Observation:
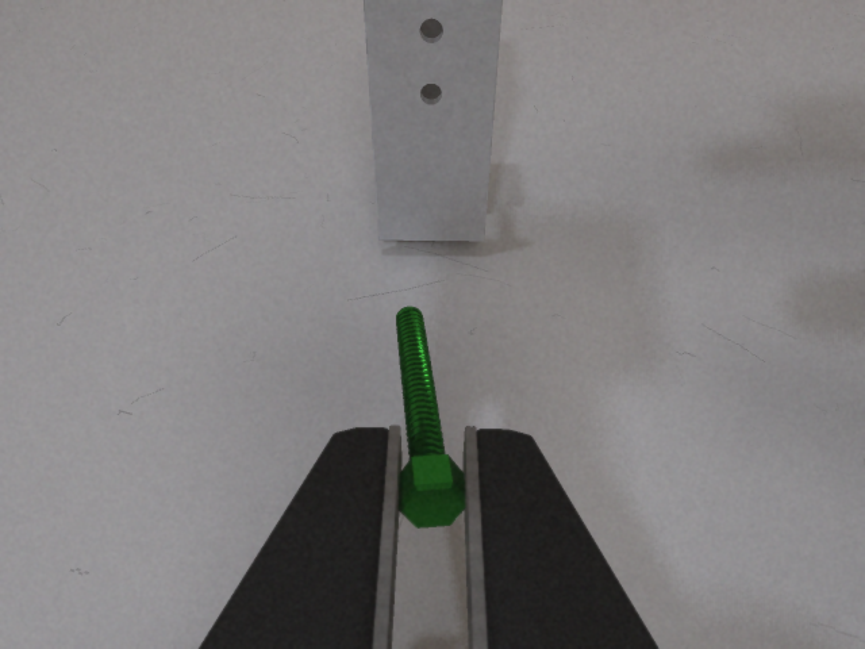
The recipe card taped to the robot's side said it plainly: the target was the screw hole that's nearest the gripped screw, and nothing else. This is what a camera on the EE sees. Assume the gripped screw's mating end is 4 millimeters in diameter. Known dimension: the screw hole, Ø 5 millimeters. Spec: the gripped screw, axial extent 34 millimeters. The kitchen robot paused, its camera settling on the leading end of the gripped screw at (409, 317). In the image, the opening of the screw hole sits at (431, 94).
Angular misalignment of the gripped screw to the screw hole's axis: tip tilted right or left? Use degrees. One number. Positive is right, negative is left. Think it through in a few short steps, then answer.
Tip at (409, 317)
30 mm back along its center line: (430, 478)
If it were straight, that would be at (398, 507)
The difference has a component of 29.9 px right
At about 9.67 px/mm, that's 29.9 / 9.67 = 3.1 mm
Its back end leans asin(3.1 / 30) = 6° that way, so its tip points left
Answer: -6

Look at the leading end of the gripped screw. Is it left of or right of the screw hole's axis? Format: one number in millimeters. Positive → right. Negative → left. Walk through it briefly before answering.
Tip at (409, 317), screw hole at (431, 94)
Gap along the axis ≈ 76.6 mm
Pushed straight in, it lands at (421, 94)
Its miss has a component of 9.6 px left
Scale that way ≈ 4.34 px/mm
Offset = 9.6 / 4.34 = 2.2 mm
Answer: -2.2

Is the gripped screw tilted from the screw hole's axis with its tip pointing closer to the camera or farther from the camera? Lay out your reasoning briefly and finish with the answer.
If it were straight, the gripped screw would be seen about 42° from end-on
It's seen about 33° from end-on
Its back end leans 42 - 33 = 9° closer to the camera, so its tip points farther from the camera
Answer: farther
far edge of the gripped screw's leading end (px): (409, 328)
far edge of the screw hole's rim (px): (430, 104)
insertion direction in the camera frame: [0.01, -0.68, 0.73]
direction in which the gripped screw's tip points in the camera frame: [-0.10, -0.56, 0.82]
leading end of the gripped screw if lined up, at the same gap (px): (425, 317)
